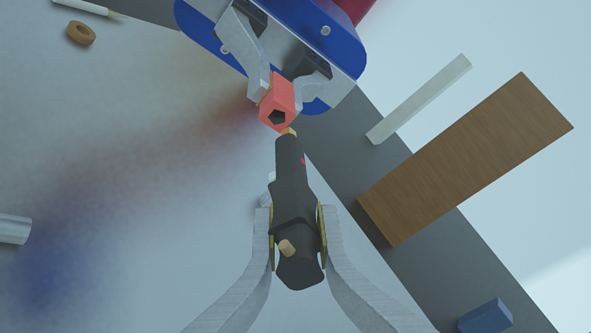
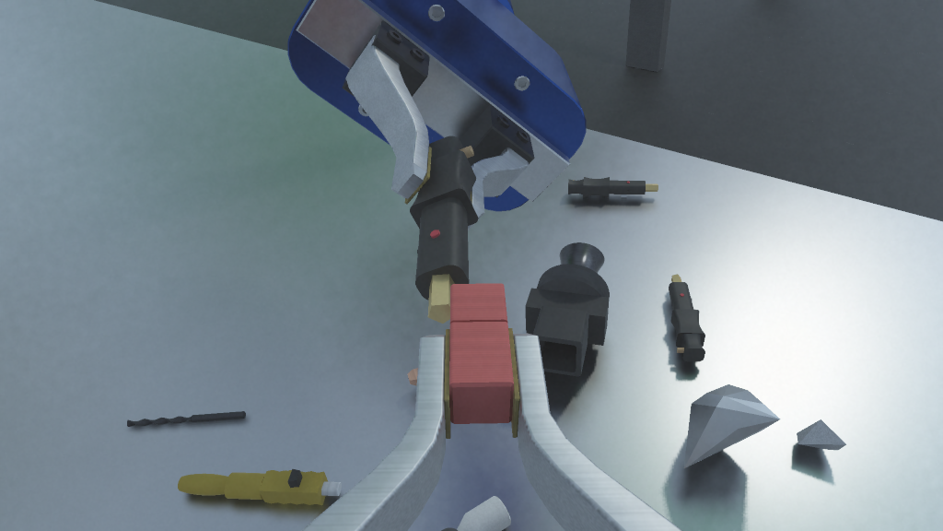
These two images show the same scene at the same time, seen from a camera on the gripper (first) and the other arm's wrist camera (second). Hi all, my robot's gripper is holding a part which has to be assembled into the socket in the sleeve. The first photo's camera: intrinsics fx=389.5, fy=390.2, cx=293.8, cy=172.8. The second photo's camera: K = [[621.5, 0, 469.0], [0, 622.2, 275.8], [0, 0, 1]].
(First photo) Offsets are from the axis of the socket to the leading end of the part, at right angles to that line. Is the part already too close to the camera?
No

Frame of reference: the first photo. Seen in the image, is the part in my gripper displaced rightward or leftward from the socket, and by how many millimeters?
Rightward, 3.5 mm

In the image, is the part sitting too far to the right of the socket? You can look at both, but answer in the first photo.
Yes

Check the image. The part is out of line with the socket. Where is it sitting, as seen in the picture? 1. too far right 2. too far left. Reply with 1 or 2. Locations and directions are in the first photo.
1

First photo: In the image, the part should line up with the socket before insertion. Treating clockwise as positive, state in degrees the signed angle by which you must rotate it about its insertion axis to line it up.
-22.8°
